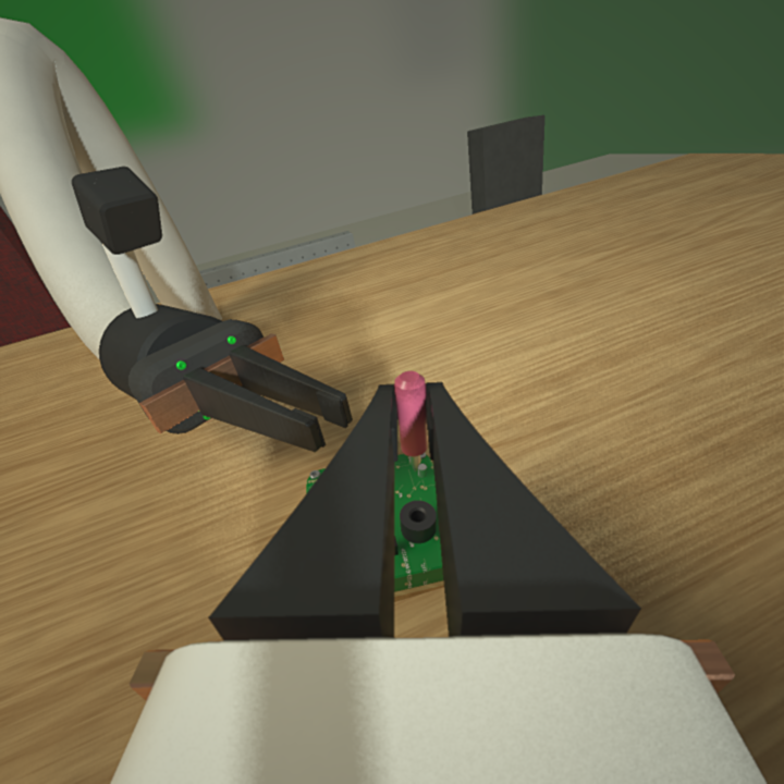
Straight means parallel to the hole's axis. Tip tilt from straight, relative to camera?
3° away from the camera.

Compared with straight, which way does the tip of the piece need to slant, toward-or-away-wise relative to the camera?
Toward the camera
